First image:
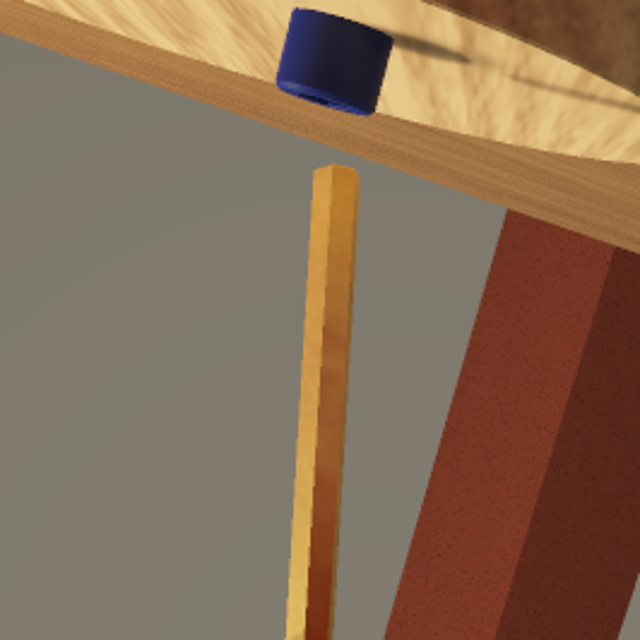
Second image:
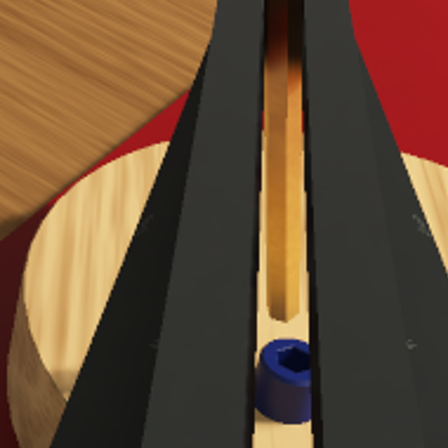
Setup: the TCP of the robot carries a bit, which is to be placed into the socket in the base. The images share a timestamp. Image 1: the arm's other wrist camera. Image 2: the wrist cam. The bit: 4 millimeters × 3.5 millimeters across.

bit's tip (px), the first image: [337, 172]
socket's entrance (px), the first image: [324, 101]
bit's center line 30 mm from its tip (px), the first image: [315, 534]
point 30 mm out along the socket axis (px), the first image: [232, 466]
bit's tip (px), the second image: [282, 309]
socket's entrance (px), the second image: [294, 359]
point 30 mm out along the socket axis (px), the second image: [350, 136]
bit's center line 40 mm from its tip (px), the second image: [282, 70]
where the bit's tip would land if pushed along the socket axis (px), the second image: [274, 343]
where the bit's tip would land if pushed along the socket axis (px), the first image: [352, 113]
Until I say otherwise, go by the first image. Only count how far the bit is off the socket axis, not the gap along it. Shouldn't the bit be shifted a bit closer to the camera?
Yes
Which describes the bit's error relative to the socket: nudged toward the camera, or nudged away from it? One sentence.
It's nudged away from the camera.
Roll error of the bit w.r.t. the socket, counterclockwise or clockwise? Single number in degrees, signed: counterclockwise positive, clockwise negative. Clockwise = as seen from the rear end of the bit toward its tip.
9
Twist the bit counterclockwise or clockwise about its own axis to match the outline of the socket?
clockwise
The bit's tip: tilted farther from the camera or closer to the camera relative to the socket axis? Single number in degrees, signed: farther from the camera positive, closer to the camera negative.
19
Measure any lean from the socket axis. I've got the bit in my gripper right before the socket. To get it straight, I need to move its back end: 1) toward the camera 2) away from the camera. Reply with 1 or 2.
2
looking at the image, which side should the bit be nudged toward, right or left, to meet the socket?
left
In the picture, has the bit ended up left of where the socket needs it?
No
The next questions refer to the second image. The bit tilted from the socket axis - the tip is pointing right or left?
right
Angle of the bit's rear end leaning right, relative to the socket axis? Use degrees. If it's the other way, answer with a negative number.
-8
